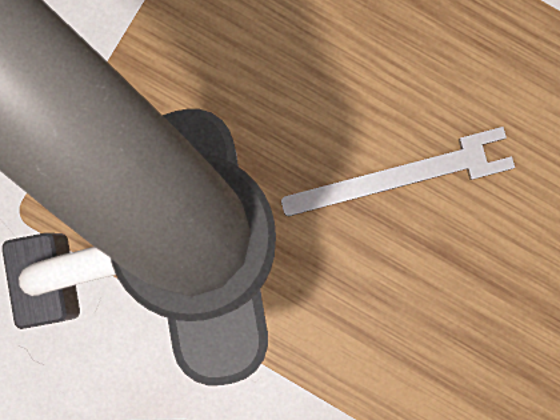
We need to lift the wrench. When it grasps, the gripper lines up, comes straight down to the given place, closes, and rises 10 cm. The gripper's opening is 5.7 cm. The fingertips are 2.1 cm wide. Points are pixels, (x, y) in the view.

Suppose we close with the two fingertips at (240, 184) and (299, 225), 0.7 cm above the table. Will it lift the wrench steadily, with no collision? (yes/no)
no
